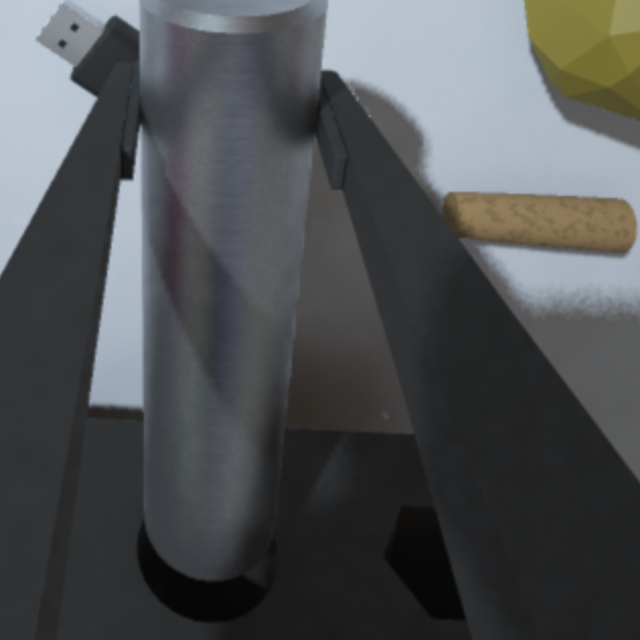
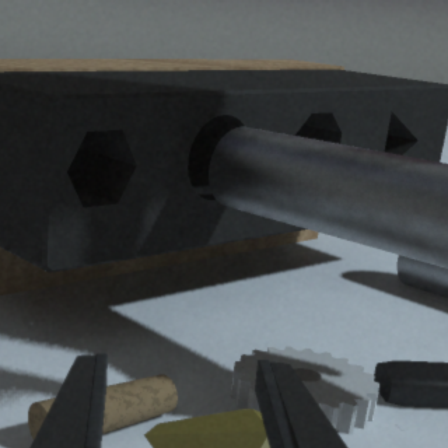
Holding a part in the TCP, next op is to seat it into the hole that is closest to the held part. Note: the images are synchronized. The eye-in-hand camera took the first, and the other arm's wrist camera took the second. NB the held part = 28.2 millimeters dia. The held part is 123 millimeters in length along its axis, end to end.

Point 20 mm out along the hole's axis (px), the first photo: (211, 485)
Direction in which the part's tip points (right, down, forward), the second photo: [-0.61, -0.32, 0.72]
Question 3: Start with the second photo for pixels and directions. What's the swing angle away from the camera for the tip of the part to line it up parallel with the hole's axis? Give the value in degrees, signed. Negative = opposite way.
1
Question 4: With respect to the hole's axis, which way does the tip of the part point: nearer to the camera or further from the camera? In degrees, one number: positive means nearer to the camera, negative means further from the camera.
1
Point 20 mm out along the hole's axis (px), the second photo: (260, 169)
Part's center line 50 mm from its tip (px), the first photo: (216, 347)
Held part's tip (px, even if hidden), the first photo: (209, 517)
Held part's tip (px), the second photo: (234, 166)
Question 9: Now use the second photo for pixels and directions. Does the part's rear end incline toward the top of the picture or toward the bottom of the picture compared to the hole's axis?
Up
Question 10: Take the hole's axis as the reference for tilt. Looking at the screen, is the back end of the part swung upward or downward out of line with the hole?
upward
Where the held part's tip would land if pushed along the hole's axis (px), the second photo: (219, 162)
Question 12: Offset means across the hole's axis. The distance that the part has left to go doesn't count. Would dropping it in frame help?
No
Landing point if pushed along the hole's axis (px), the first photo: (207, 540)
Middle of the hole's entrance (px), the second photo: (220, 158)
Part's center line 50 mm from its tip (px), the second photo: (349, 193)
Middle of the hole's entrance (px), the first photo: (206, 547)
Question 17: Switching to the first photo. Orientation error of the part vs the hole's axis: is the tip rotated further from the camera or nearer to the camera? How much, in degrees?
Further, 1°
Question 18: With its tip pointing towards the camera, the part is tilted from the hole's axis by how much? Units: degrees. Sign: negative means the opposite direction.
-1
